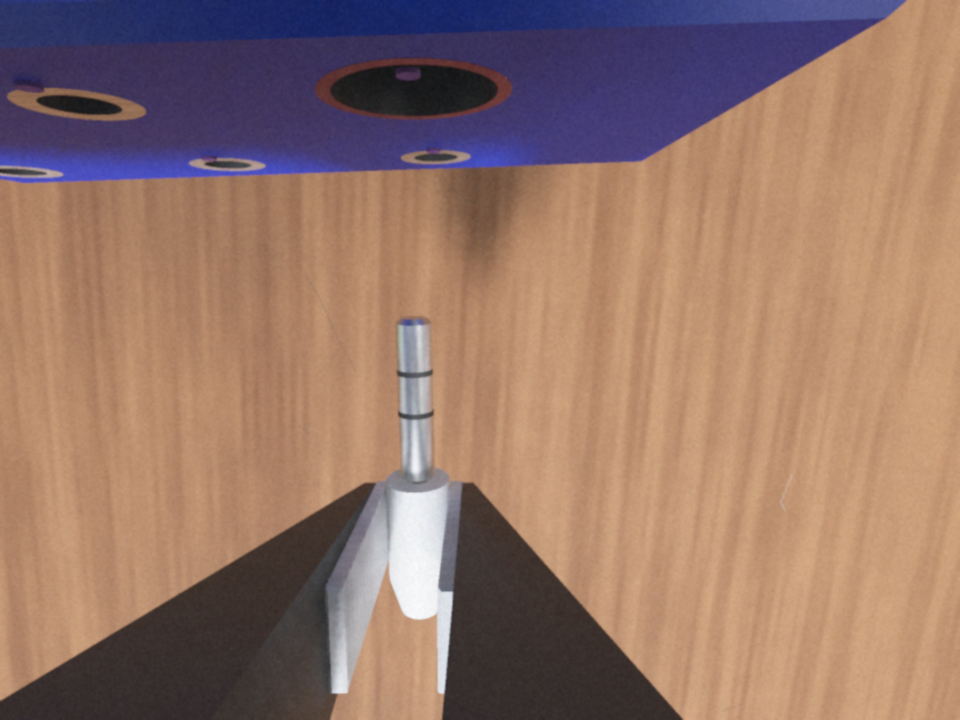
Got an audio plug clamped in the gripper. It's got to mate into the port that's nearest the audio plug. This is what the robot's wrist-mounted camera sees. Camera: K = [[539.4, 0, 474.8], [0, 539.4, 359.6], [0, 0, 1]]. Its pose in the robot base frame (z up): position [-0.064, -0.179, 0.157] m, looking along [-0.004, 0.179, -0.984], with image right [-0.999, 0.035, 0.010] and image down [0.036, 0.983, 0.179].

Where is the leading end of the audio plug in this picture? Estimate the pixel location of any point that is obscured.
[413, 317]
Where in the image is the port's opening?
[435, 157]
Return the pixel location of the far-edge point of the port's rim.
[435, 161]
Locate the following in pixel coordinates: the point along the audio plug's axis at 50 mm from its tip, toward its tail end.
[420, 575]
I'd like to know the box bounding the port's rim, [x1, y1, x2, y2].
[413, 152, 457, 161]
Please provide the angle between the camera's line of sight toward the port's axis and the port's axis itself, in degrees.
80°
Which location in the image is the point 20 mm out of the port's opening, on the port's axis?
[442, 290]
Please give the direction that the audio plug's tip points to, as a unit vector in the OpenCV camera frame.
[0.00, -0.98, -0.22]
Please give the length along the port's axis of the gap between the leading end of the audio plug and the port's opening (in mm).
24.8 mm
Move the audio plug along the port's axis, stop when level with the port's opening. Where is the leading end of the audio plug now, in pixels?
[405, 167]
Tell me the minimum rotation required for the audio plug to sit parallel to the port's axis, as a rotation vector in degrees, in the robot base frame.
[2, 0, 2]
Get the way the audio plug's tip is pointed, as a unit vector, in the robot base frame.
[-0.03, -1.00, 0.04]
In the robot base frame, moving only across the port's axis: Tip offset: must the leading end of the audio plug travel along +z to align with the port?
Yes
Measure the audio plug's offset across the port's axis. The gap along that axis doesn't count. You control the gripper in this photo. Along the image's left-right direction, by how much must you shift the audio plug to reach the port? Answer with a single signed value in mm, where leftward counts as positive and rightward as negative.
-4.9 mm
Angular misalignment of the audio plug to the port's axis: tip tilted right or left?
Right
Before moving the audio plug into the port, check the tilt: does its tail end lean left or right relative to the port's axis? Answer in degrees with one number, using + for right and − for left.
-2
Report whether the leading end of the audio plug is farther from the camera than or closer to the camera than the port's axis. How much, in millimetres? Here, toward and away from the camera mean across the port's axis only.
Farther, 7.8 mm
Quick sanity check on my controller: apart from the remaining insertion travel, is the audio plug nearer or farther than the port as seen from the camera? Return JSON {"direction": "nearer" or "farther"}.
{"direction": "farther"}
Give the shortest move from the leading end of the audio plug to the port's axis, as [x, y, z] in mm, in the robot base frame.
[-5.5, 0.0, 7.3]
